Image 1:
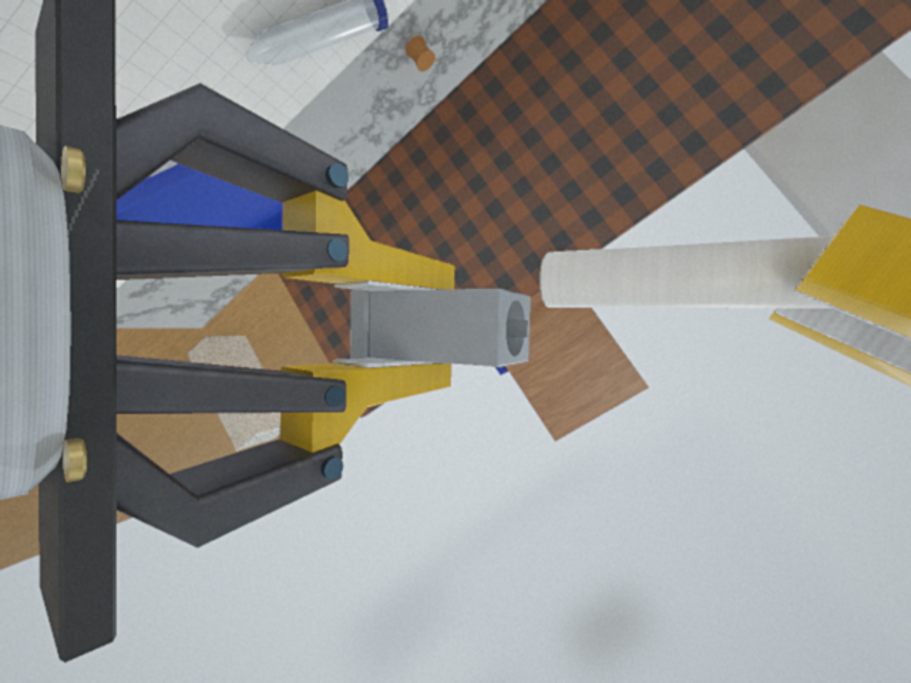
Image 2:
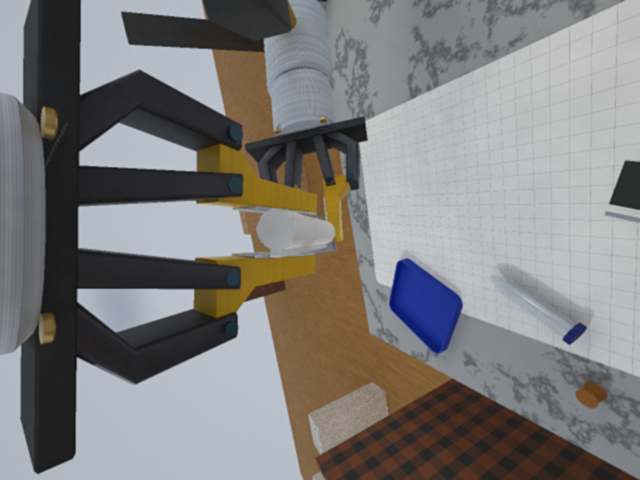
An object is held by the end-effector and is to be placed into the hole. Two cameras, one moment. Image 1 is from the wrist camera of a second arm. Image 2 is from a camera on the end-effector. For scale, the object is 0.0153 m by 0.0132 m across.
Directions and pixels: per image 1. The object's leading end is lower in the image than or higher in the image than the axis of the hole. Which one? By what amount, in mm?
Higher, 11.9 mm
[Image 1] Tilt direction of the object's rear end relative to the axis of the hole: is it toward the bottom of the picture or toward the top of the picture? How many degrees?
0°
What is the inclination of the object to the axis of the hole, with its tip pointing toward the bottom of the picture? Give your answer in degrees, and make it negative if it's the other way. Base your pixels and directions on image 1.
0
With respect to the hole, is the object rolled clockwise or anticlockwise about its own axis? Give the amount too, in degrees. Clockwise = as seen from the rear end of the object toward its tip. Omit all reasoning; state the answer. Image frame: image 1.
Clockwise, 10°
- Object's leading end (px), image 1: (547, 280)
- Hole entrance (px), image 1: (516, 328)
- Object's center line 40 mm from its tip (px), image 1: (745, 274)
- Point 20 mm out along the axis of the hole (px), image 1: (598, 330)
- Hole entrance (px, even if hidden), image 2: (307, 235)
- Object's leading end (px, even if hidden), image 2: (324, 232)
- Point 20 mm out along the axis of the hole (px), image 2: (298, 235)
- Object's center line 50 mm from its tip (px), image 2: (302, 231)
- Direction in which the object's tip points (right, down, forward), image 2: [0.20, -0.01, 0.98]
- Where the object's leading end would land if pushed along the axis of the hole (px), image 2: (326, 232)
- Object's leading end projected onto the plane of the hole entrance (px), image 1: (517, 281)
